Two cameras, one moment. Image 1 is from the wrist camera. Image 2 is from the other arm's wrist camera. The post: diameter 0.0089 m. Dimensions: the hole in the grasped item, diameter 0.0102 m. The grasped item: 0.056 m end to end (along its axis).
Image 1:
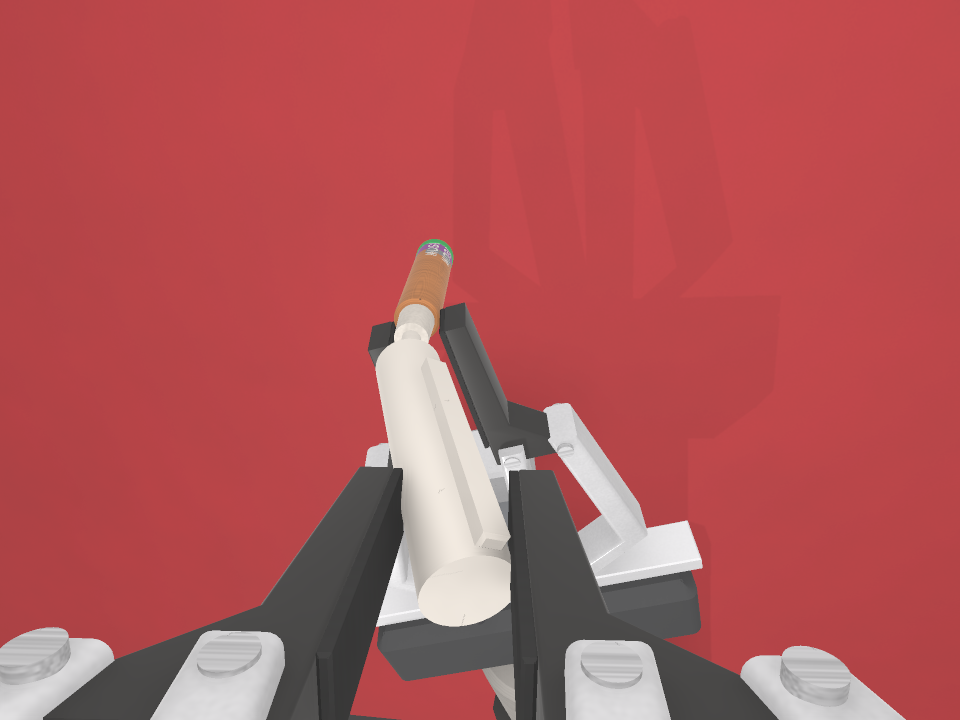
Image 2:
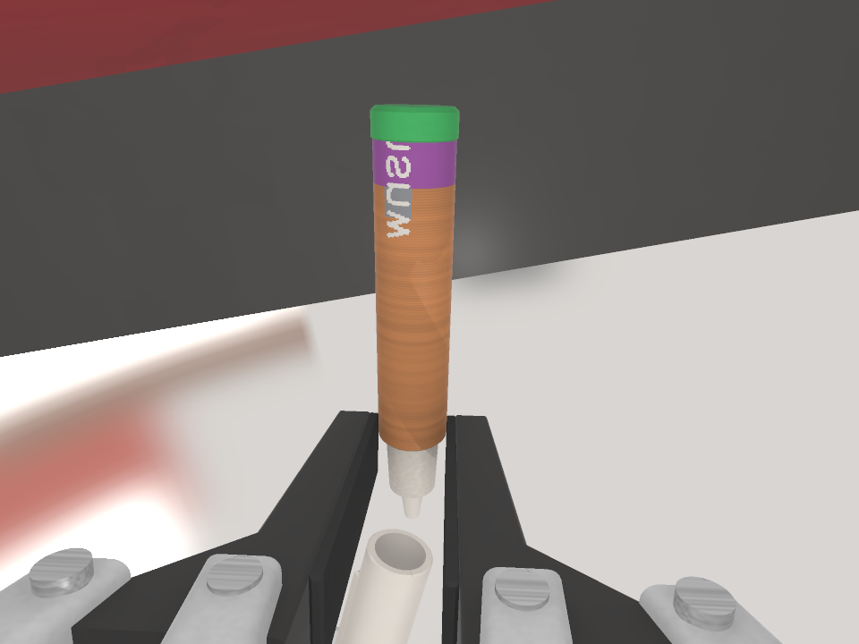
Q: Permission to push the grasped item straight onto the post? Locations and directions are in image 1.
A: No. Swing the grasped item's rear end 15.6 degrees to the left, pivoting on its leading end. Move the grasped item 0.9 mm to the left and 2.8 mm further from the camera. Then guide it straight on.
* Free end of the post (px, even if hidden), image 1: (407,352)
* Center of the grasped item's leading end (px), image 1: (407,366)
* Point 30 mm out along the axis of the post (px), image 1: (385,428)
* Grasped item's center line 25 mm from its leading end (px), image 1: (428,442)
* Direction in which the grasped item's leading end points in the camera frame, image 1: [-0.24, -0.50, 0.83]
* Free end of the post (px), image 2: (412,513)
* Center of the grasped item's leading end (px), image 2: (400,550)
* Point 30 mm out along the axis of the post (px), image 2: (411,628)
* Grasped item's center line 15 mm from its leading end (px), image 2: (382,612)
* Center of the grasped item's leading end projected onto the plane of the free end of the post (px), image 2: (400,505)
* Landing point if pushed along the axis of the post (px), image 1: (414,342)
